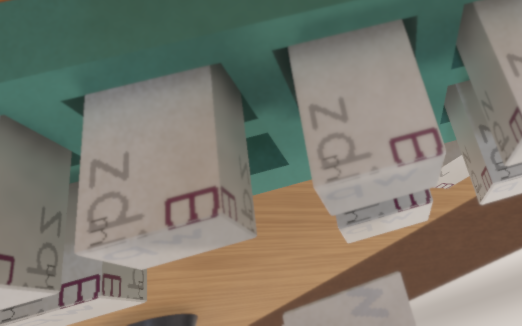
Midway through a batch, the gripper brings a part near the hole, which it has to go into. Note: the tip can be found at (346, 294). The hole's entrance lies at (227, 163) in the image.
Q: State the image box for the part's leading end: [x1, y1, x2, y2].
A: [282, 270, 399, 315]
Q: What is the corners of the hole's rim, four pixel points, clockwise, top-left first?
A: (151, 162), (267, 132), (289, 164), (193, 190)
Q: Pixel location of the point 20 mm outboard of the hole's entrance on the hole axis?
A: (237, 268)
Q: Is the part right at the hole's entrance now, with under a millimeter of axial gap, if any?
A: no
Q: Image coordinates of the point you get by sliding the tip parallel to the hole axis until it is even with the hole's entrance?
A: (311, 119)
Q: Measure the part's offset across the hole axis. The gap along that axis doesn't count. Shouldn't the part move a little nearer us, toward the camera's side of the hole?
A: No
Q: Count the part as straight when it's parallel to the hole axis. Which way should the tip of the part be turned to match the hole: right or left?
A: Right
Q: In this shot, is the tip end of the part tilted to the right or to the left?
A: It's tilted to the left.
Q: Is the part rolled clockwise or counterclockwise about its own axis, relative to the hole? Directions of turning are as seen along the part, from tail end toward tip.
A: clockwise
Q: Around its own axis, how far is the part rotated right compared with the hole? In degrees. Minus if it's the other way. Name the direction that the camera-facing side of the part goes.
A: 1.6
